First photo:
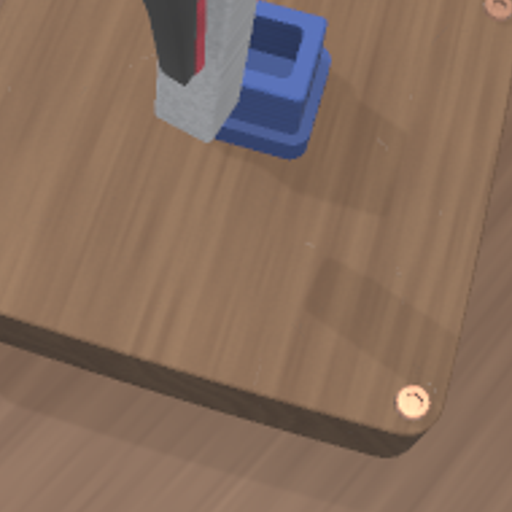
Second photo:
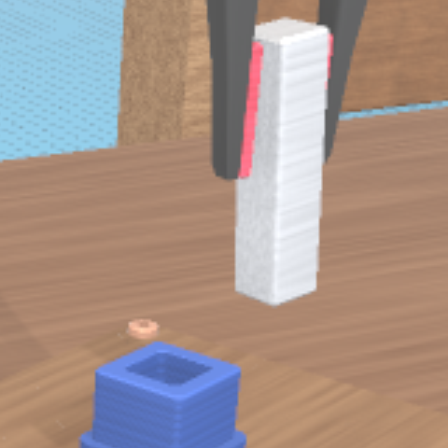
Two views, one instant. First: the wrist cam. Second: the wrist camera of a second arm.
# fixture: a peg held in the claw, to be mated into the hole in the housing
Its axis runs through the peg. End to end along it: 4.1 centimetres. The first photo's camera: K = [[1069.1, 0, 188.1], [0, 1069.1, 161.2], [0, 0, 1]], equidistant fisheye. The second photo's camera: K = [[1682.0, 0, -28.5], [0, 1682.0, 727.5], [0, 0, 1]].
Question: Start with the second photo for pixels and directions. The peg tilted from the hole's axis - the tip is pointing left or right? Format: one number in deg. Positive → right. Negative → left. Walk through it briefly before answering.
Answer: Tip at (275, 292)
30 mm back along its center line: (282, 103)
If it were straight, that would be at (296, 101)
The difference has a component of 14.0 px left
At about 6.64 px/mm, that's 14.0 / 6.64 = 2.1 mm
Its back end leans asin(2.1 / 30) = 4° that way, so its tip points right
Answer: 4

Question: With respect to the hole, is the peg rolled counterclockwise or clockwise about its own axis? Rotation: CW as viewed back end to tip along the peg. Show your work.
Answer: Across its tip, its midline runs from (255, 299) to (294, 285)
Matched to the hole, that would run from (260, 301) to (289, 284)
So it's rolled about 13° clockwise
Answer: Clockwise

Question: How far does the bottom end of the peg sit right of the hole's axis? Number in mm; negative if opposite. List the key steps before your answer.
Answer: Tip at (275, 292), hole at (168, 367)
Gap along the axis ≈ 8.7 mm
Pushed straight in, it lands at (269, 343)
Its miss has a component of 98.3 px right
Scale that way ≈ 6.18 px/mm
Offset = 98.3 / 6.18 = 15.9 mm
Answer: 15.9

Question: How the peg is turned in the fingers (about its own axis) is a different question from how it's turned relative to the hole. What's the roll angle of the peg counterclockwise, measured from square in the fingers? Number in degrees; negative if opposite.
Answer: 5

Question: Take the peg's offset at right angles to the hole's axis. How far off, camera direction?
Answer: 13.2 mm too far from the camera.

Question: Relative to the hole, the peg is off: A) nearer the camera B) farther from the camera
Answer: B

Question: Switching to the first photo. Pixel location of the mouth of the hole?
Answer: (266, 45)

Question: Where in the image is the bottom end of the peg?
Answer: (196, 108)

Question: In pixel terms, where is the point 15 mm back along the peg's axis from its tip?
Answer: (204, 51)

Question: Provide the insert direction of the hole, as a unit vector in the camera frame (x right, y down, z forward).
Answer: [0.00, 0.44, 0.90]

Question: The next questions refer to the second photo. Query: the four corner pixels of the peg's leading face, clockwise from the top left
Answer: (237, 292), (275, 279), (312, 292), (274, 306)

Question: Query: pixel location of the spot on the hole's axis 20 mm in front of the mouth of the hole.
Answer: (177, 244)

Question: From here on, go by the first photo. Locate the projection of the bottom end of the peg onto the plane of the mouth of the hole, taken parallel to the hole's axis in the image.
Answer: (196, 134)

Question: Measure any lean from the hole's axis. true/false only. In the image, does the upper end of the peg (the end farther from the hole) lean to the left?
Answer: false

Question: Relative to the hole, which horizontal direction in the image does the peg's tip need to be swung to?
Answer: Right
